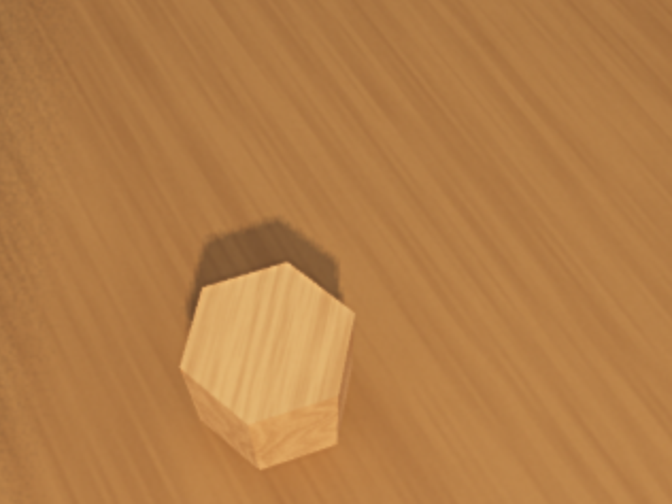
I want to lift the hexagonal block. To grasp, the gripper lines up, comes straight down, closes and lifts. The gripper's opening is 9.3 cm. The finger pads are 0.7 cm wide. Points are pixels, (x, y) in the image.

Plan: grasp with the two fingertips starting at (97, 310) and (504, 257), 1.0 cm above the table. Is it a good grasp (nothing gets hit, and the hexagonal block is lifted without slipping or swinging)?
No
